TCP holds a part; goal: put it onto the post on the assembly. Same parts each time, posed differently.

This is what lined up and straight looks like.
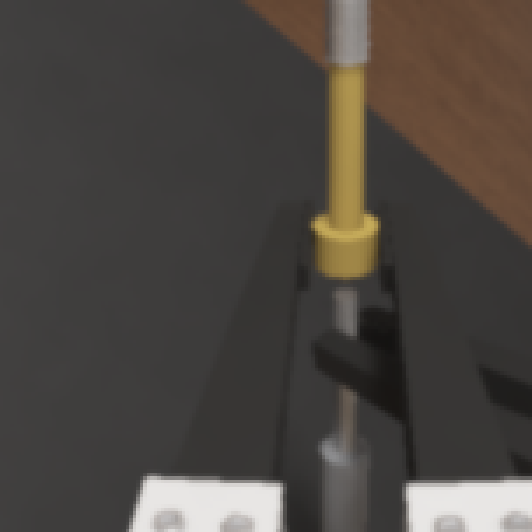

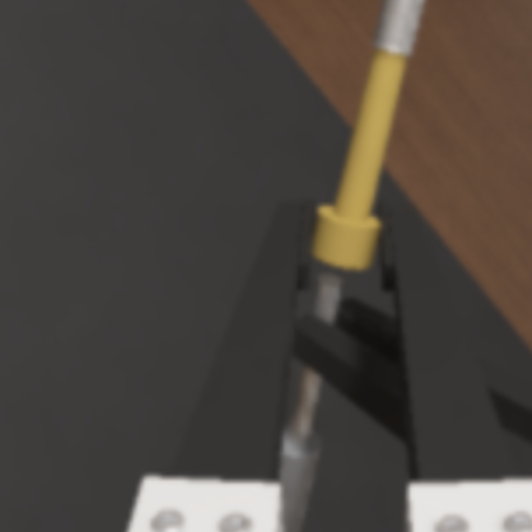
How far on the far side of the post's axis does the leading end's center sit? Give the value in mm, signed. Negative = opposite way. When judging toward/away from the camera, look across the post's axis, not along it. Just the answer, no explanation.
0.8

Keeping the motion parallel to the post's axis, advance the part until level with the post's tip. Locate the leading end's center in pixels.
[335, 279]

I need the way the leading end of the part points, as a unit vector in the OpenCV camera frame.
[-0.23, 0.96, 0.16]

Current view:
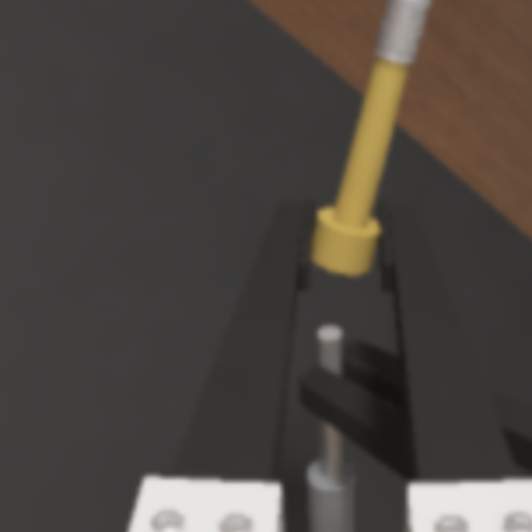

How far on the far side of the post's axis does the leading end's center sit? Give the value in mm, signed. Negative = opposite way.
2.4

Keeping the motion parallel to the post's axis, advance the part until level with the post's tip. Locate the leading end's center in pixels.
[339, 327]

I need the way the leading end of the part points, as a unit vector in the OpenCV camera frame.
[-0.24, 0.93, 0.28]

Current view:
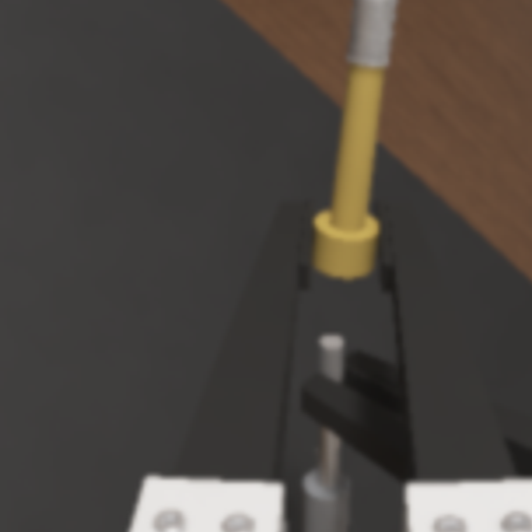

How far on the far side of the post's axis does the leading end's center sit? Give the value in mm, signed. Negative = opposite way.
-0.6

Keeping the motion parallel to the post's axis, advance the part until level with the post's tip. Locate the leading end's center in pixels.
[339, 343]

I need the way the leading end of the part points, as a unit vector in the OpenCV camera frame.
[-0.11, 0.92, 0.38]
